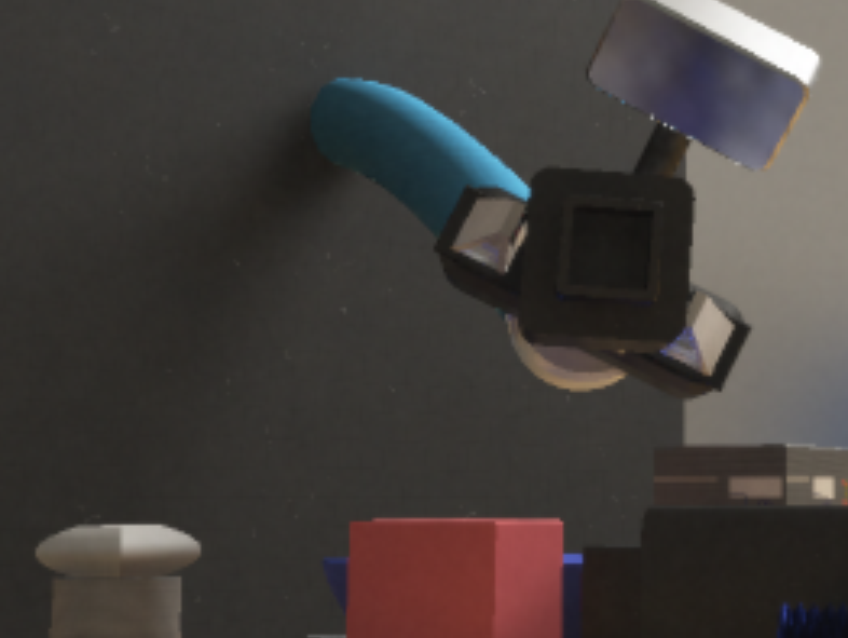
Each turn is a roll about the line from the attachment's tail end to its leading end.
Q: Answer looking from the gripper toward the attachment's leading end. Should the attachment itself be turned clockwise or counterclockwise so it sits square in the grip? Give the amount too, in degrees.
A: 22.3 degrees counterclockwise
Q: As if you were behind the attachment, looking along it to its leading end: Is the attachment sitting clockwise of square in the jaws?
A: yes
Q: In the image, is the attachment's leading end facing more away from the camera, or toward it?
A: toward
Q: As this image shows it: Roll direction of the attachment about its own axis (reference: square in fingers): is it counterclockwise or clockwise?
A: counterclockwise
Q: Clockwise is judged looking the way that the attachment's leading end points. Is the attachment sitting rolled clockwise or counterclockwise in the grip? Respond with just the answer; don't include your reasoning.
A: clockwise
